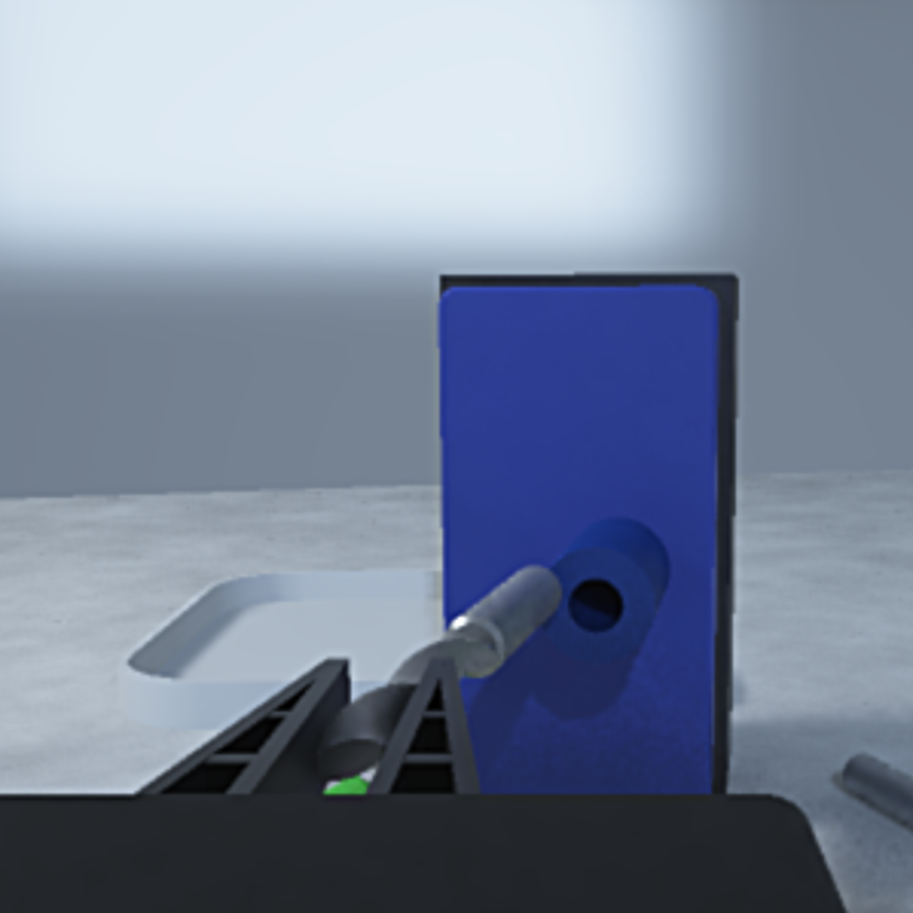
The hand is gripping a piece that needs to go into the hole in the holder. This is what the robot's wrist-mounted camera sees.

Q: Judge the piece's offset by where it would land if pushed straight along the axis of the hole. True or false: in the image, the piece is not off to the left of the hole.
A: False
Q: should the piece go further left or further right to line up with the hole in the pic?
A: further right
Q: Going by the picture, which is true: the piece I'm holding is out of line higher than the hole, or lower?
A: higher
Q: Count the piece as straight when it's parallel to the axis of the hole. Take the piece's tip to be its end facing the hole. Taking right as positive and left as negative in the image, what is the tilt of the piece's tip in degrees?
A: 3°
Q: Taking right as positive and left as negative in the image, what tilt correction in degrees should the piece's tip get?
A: -3°
